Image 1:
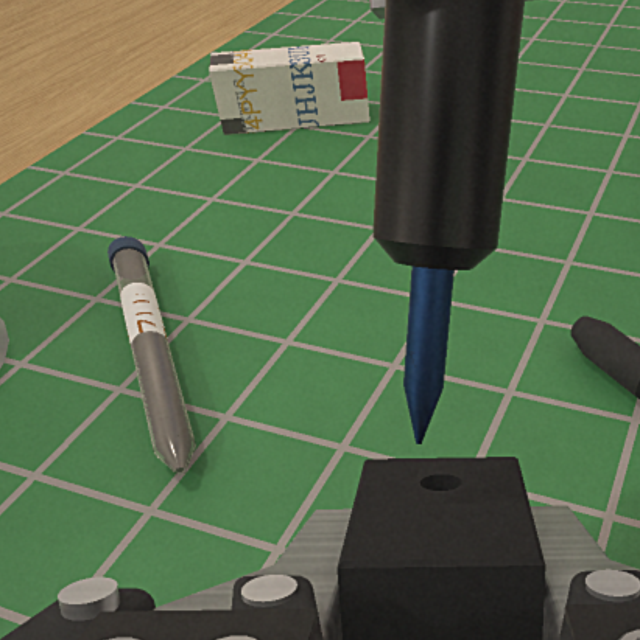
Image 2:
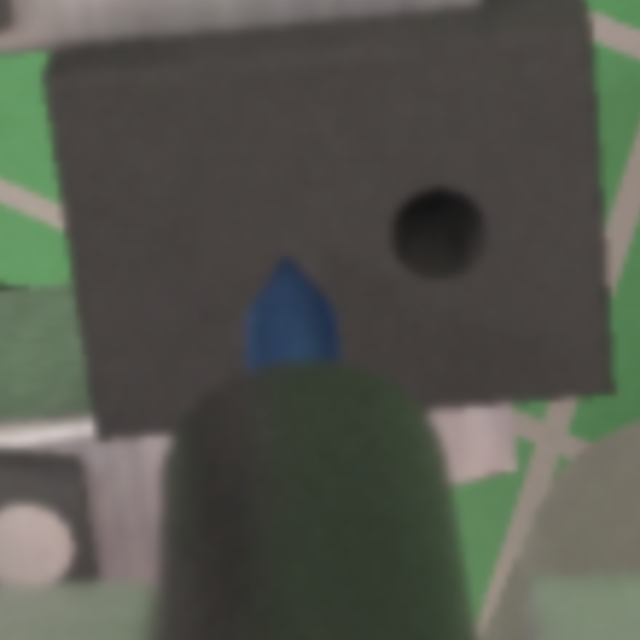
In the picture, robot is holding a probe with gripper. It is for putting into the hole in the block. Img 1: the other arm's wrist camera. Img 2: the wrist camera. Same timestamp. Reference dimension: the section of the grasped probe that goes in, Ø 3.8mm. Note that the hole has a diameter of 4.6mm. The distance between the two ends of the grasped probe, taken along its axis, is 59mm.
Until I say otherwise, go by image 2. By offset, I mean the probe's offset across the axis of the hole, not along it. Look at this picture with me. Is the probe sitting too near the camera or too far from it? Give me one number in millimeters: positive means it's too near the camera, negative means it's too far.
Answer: +1.6 mm
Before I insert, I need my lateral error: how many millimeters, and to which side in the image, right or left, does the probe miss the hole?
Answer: 6.9 mm, left
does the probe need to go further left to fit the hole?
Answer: no
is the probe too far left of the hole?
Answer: yes
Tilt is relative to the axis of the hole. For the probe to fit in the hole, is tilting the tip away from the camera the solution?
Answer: Yes
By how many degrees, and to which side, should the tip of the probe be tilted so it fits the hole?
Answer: 3° to the right
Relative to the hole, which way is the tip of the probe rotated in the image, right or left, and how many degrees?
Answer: Left, 3 degrees
